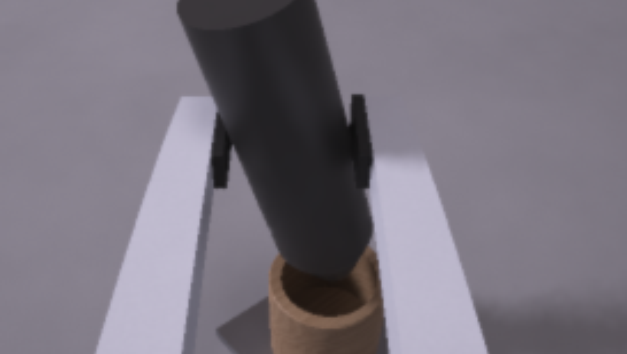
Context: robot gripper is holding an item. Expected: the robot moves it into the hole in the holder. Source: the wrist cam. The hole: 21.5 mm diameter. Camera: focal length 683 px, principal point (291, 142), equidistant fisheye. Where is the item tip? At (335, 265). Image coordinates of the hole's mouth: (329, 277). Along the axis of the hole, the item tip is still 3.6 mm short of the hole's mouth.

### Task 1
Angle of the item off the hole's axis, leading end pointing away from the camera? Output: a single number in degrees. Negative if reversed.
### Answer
+5
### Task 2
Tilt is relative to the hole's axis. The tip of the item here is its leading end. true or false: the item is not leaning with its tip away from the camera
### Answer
false
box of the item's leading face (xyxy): [316, 249, 354, 281]
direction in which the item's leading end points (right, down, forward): [0.24, 0.70, 0.68]
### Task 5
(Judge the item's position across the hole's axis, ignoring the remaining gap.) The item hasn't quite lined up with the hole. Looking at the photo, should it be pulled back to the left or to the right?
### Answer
It should be pulled back to the left.
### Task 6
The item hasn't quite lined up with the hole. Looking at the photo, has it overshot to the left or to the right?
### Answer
It has overshot to the right.
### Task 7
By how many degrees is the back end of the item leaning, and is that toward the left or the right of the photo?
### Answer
13°, toward the left.
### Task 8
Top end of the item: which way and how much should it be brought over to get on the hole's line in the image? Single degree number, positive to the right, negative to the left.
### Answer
13°
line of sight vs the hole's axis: 38 deg
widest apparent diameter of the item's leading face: 39 px
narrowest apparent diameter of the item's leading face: 31 px
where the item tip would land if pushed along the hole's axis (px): (334, 275)
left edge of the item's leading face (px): (316, 266)
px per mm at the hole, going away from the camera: 3.5
